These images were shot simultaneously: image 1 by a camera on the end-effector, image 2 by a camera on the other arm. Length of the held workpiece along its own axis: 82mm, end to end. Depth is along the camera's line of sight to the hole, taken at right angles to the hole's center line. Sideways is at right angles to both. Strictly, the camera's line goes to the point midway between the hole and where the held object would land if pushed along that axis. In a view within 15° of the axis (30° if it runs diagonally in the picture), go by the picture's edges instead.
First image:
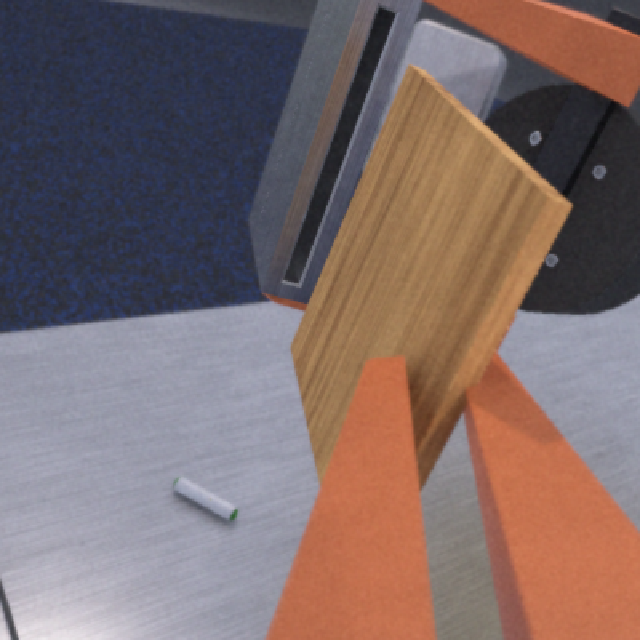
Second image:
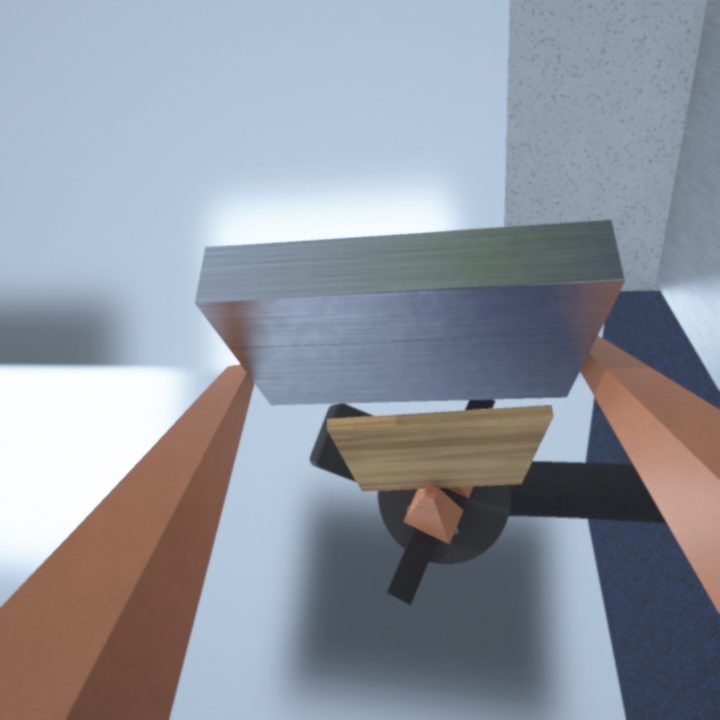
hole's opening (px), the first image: (336,155)
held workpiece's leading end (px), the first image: (352,217)
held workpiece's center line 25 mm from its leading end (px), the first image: (373,262)
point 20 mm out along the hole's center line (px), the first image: (349,182)
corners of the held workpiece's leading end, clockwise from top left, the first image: (408,63), (424,70), (304,350), (290,346)
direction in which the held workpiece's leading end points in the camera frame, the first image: [-0.18, -0.49, 0.85]
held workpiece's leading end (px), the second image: (437,417)
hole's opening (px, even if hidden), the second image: (413,378)
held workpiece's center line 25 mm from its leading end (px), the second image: (438,442)
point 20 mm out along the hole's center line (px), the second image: (416,406)
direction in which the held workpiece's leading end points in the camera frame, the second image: [-0.14, -0.44, -0.89]
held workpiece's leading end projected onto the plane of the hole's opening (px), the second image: (436,385)
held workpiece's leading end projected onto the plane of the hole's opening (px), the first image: (336,182)

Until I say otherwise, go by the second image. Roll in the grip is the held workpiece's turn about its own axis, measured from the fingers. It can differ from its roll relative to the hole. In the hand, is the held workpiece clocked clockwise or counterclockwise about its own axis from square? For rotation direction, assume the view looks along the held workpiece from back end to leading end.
clockwise

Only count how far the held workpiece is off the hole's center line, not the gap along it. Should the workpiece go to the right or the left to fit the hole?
It should go to the left.

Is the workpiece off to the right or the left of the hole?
It's off to the right.

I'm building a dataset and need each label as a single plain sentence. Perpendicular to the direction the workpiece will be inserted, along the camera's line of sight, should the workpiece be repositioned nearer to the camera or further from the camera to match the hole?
It should be repositioned further from the camera.

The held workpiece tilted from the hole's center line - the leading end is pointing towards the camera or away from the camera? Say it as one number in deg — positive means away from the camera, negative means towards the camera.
0

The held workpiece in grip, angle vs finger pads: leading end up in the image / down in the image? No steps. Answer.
up

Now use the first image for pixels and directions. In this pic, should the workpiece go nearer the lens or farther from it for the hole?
Nearer

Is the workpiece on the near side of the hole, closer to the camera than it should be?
No
